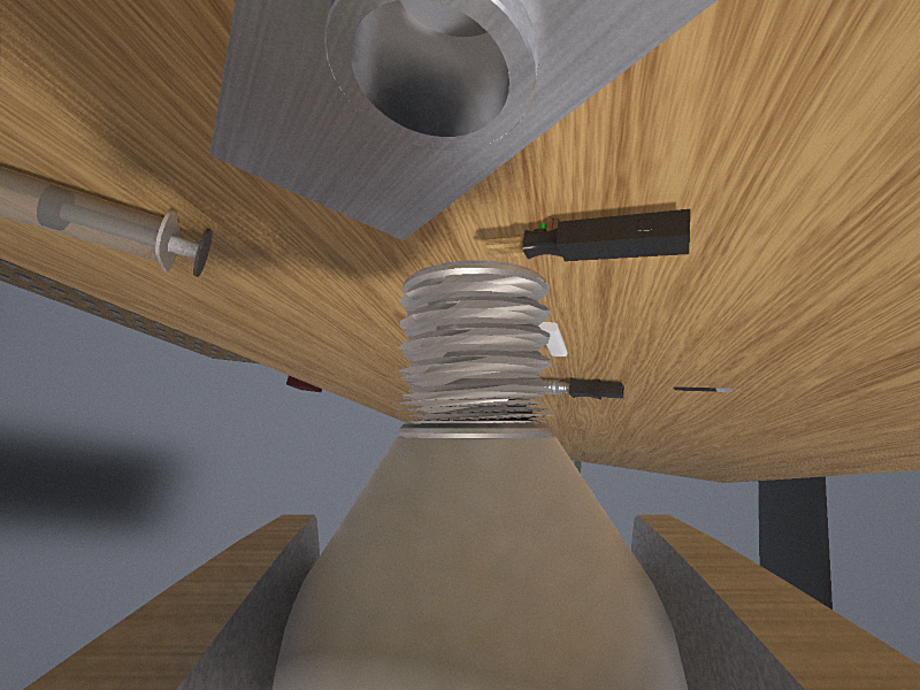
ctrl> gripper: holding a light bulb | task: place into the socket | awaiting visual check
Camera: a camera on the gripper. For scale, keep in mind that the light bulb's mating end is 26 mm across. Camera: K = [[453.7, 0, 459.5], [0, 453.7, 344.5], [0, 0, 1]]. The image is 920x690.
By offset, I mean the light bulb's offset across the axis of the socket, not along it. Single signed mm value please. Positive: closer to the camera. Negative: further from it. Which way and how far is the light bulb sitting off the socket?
-9.1

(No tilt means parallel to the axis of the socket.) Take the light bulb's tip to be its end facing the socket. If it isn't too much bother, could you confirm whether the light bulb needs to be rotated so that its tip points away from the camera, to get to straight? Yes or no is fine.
Yes

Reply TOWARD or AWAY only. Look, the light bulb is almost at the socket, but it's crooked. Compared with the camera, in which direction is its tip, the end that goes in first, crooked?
TOWARD

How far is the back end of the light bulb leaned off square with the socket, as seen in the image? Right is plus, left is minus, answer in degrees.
9.8°

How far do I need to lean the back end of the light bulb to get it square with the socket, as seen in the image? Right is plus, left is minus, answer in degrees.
-9.8°

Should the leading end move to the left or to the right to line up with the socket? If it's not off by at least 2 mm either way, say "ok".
left

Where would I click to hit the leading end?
(474, 284)

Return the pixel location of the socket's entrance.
(430, 79)

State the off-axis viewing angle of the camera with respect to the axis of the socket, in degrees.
45.5°

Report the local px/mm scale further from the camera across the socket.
4.7

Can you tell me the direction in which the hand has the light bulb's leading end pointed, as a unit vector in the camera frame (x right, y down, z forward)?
[0.00, -0.98, 0.18]

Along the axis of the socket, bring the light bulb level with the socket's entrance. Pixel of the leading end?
(499, 134)

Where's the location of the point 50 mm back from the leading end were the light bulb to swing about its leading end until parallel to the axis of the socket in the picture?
(422, 600)

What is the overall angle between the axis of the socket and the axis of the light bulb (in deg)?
10.6°
